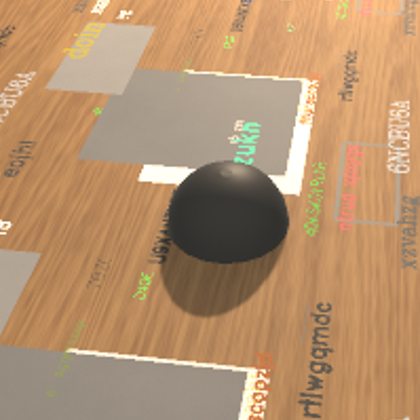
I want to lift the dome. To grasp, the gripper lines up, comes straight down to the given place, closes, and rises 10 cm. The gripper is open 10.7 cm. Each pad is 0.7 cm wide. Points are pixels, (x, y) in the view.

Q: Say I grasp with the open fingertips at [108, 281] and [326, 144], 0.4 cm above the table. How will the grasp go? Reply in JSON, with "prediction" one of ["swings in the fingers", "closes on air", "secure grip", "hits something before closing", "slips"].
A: {"prediction": "secure grip"}
